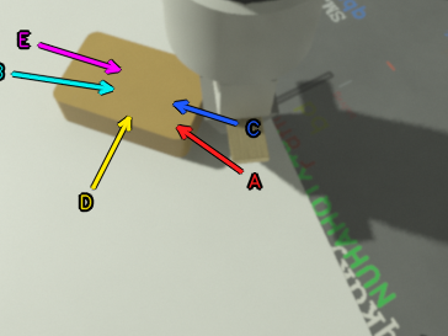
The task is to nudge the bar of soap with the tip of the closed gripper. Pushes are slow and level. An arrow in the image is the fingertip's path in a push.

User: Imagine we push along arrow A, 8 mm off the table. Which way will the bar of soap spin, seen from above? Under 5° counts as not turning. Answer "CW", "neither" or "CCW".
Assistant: neither
